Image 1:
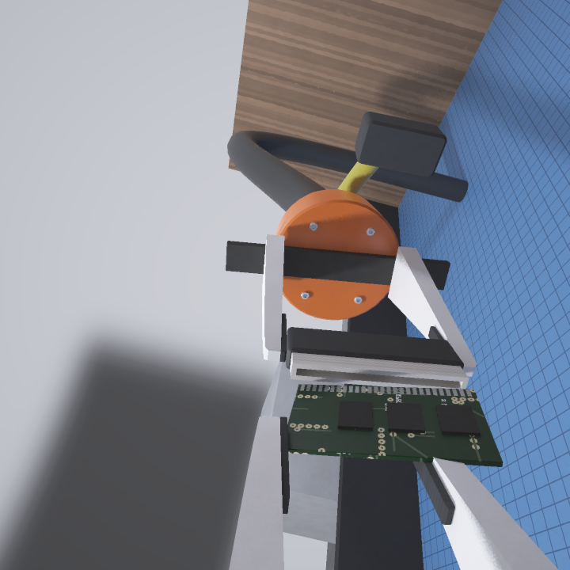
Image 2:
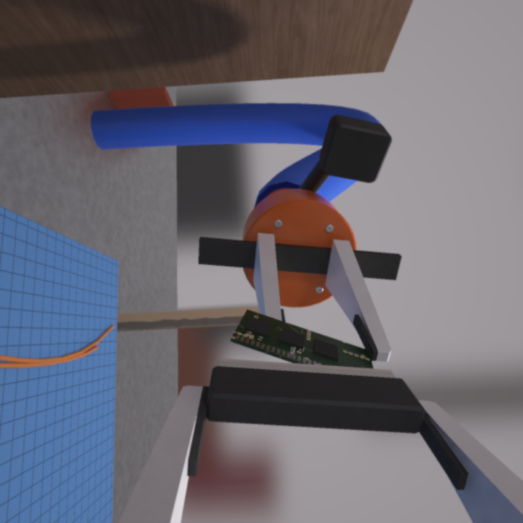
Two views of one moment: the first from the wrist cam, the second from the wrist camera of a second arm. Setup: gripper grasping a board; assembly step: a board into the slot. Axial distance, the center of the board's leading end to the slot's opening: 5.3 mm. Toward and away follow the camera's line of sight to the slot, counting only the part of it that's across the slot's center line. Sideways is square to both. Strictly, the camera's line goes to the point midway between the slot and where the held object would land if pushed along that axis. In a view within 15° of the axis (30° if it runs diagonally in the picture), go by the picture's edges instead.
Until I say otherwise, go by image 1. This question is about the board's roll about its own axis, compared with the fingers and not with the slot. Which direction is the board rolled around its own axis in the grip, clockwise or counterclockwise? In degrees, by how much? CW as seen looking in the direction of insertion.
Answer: Counterclockwise, 11 degrees
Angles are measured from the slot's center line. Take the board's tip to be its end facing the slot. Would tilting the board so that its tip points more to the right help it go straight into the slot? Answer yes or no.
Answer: no
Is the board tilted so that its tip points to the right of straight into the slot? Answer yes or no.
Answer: yes
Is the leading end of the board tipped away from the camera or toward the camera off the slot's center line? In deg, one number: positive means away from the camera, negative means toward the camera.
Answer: +5
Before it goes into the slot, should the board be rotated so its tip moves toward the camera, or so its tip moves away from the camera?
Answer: It should be rotated so its tip moves toward the camera.
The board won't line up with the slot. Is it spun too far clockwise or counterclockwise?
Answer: It's spun 11° too far counterclockwise.
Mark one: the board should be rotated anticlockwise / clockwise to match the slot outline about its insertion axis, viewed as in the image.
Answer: clockwise
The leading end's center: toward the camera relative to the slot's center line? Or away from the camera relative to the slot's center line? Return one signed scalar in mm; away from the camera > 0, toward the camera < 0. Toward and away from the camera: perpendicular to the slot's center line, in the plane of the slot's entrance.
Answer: 0
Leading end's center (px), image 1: [382, 388]
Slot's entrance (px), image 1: [379, 378]
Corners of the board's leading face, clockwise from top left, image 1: [301, 383], [471, 388], [471, 393], [301, 387]
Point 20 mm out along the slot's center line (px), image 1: [394, 418]
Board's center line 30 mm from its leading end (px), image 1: [385, 455]
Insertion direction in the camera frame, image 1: [0.00, -0.38, 0.93]
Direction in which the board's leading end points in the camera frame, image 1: [0.19, -0.35, 0.92]
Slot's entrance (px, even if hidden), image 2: [304, 372]
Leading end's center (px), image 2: [303, 364]
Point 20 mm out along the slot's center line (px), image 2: [297, 346]
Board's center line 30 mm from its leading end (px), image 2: [306, 331]
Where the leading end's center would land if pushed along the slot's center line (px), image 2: [305, 372]
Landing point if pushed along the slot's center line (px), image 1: [379, 378]
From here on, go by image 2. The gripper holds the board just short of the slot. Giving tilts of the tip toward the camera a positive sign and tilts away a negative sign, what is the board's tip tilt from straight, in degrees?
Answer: +4°
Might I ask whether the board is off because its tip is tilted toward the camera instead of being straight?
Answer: Yes
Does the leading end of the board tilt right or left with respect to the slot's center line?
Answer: Left
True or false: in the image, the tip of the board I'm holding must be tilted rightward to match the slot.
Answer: True
